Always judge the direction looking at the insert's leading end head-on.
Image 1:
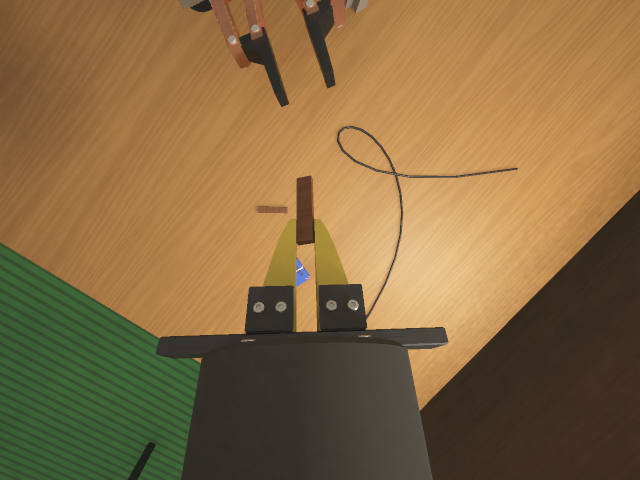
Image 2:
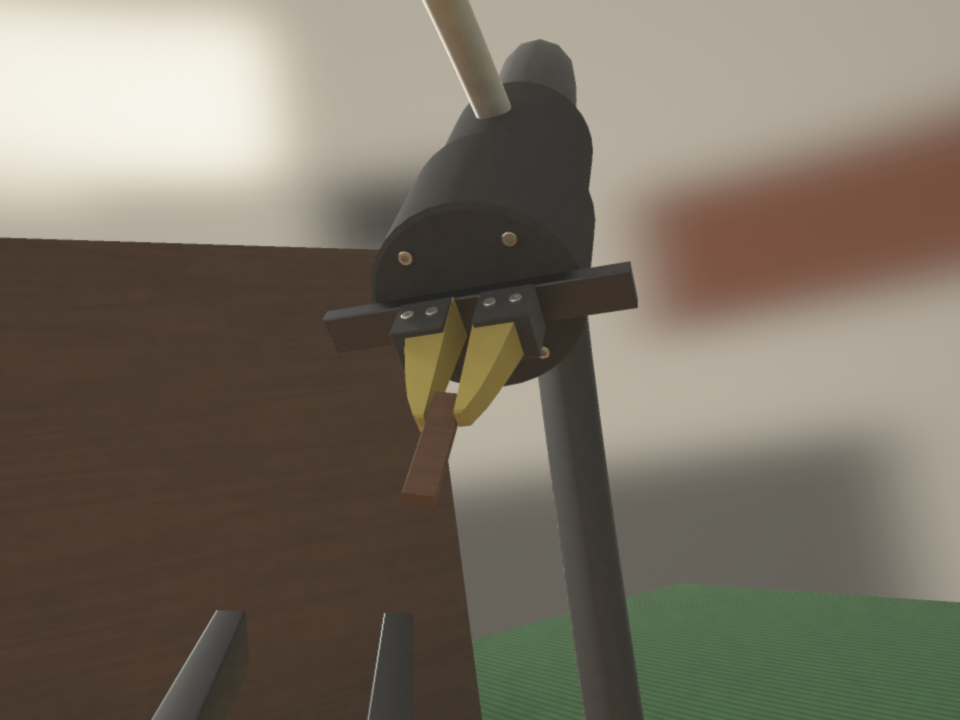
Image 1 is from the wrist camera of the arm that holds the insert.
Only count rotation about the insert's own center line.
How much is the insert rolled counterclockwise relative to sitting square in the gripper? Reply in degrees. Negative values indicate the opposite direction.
-16

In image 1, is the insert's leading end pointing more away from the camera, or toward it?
away

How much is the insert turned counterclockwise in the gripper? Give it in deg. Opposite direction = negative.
-16
